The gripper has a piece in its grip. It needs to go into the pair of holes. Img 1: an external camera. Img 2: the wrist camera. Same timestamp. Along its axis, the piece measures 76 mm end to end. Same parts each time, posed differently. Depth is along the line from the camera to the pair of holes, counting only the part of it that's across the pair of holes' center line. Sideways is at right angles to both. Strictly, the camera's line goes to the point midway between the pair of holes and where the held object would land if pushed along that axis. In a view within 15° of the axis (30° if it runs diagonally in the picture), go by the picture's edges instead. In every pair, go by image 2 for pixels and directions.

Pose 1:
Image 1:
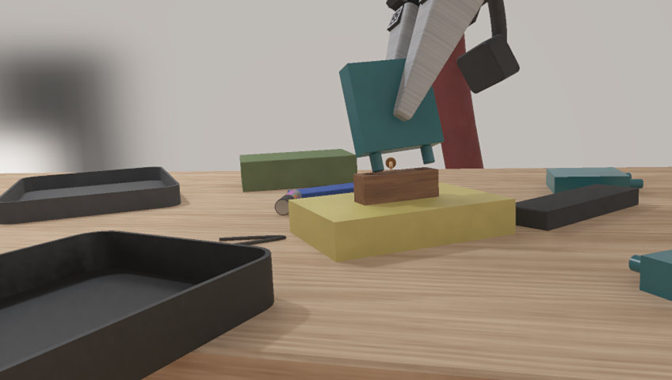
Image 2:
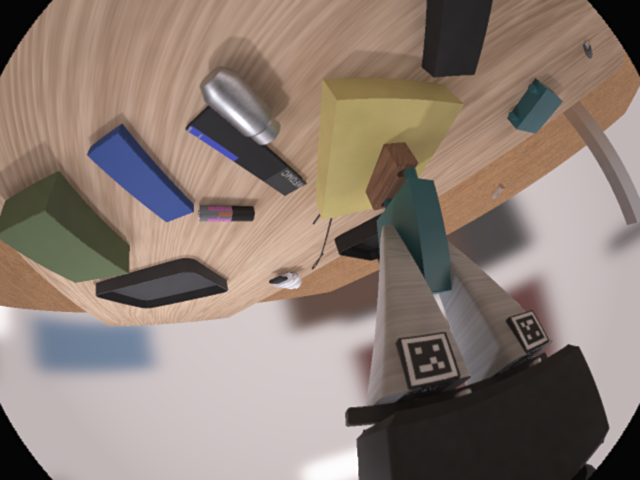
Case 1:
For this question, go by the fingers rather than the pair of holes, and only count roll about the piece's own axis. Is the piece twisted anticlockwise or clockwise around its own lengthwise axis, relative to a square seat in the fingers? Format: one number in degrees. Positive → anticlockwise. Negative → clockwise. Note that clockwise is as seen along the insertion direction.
-4
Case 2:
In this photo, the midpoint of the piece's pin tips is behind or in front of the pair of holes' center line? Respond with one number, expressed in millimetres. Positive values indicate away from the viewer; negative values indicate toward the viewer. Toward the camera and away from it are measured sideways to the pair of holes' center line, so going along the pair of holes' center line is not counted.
-5.5
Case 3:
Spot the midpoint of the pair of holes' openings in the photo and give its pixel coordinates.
(394, 189)
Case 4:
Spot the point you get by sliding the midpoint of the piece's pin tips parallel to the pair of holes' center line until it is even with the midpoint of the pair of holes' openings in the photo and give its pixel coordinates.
(397, 184)
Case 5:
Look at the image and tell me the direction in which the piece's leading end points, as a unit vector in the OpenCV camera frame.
[-0.01, -0.95, 0.32]
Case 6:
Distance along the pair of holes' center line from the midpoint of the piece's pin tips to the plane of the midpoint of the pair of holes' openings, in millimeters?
2.3 mm

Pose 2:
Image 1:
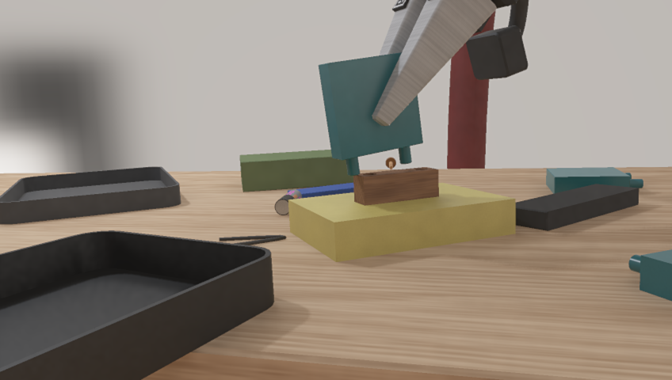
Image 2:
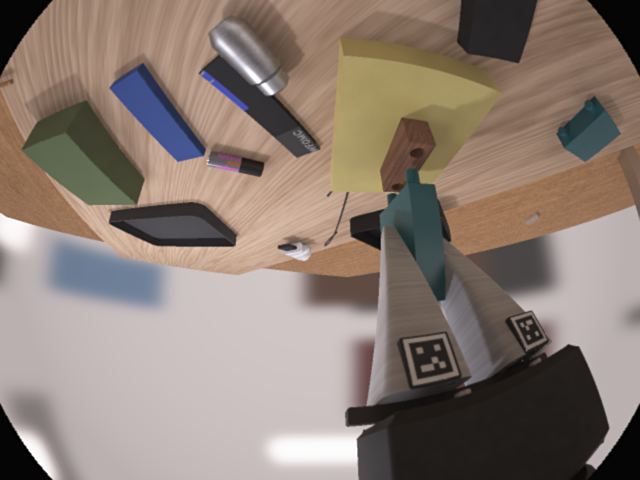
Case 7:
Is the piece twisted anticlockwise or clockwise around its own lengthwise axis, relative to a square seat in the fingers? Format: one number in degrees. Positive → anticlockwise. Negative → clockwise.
0
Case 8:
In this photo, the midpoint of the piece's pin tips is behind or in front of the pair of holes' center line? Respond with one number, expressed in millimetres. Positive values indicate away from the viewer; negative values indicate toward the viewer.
10.3
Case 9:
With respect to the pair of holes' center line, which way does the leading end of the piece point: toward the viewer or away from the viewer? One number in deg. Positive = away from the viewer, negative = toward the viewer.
-6
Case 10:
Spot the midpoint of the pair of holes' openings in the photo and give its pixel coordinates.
(406, 171)
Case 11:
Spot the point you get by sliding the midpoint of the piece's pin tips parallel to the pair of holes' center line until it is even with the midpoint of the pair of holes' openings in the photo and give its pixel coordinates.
(400, 180)
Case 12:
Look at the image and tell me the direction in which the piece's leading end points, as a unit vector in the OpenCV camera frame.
[-0.01, -0.98, 0.17]
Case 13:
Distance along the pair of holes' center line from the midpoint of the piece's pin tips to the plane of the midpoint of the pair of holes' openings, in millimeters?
2.8 mm

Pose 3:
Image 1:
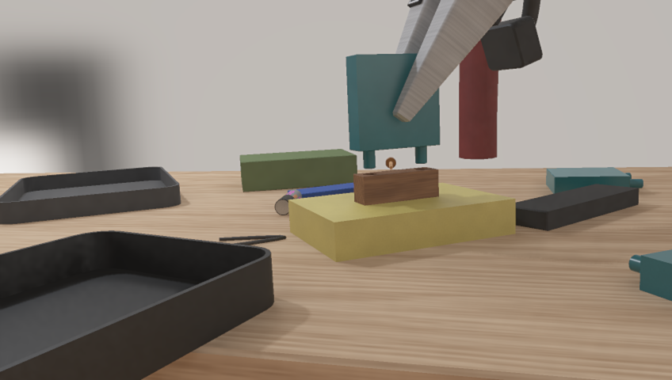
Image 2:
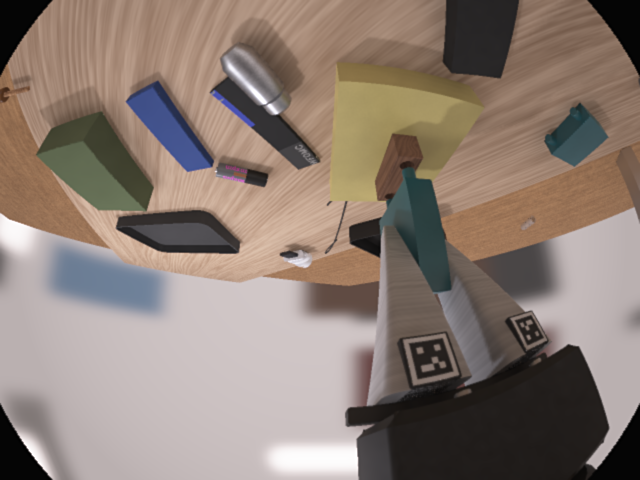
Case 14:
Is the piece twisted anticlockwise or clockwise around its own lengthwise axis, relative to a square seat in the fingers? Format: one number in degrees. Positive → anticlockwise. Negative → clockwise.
0
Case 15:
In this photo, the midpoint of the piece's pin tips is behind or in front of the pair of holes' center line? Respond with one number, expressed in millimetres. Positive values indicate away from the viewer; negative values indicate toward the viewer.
0.0
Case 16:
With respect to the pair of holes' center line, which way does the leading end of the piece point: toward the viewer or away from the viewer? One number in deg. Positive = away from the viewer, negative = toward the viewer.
0
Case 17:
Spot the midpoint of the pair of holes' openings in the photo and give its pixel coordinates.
(397, 182)
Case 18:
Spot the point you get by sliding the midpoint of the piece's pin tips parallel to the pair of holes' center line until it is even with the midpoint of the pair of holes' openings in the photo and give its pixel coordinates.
(397, 182)
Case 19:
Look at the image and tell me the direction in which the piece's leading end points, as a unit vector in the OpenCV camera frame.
[-0.01, -0.95, 0.32]
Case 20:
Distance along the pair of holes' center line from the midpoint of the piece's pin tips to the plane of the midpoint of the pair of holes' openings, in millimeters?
4.0 mm
